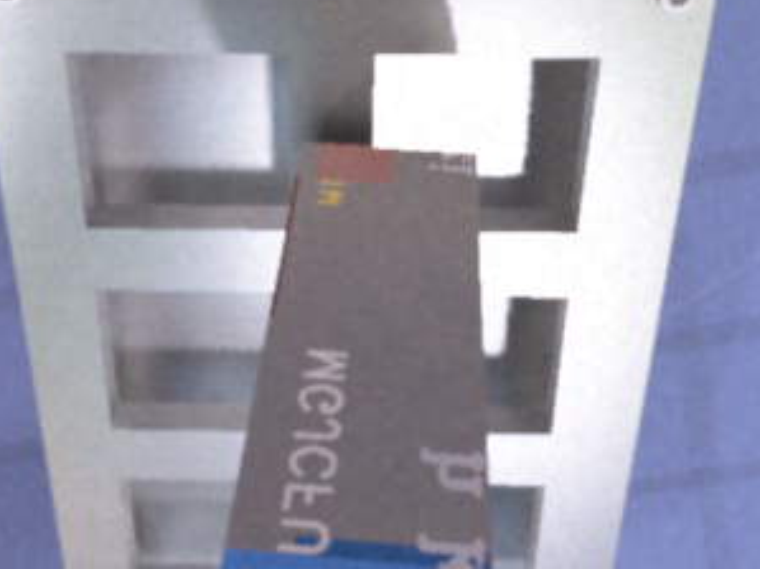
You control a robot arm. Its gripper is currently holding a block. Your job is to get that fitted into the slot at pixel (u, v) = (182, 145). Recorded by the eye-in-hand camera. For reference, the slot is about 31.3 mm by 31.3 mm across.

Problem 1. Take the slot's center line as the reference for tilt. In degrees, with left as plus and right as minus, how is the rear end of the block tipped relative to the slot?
+4.2°
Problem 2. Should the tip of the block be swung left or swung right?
It should be swung left.
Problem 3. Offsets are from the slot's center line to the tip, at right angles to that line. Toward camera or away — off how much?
6.1 mm away from the camera.
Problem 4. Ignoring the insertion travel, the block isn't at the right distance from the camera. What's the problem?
It's too far from the camera.
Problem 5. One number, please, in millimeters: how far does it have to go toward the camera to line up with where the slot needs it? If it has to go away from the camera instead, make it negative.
+6.1 mm
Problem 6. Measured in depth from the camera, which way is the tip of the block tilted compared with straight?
Toward the camera
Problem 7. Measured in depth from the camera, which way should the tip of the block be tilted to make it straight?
Away from the camera
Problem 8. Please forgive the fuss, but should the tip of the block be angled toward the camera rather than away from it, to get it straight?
No
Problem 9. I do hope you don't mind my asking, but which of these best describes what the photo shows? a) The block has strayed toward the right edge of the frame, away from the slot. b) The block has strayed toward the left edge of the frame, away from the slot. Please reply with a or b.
a
